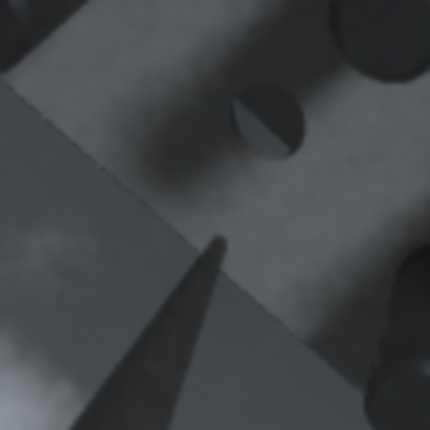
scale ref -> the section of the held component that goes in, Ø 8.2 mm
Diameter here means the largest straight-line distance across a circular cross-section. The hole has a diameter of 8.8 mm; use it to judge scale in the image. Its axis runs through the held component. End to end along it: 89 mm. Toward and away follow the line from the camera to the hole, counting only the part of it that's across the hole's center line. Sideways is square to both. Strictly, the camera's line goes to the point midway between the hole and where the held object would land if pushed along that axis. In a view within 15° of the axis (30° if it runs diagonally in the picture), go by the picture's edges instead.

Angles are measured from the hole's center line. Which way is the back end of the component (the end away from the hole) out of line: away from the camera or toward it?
Away from the camera
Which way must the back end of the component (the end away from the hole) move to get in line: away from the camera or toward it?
Toward it
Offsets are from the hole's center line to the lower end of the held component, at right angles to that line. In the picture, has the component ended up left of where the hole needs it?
No
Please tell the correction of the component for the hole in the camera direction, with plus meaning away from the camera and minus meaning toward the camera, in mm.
-1.5 mm
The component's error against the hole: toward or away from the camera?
Away
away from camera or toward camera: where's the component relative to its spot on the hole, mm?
away from camera, 1.5 mm
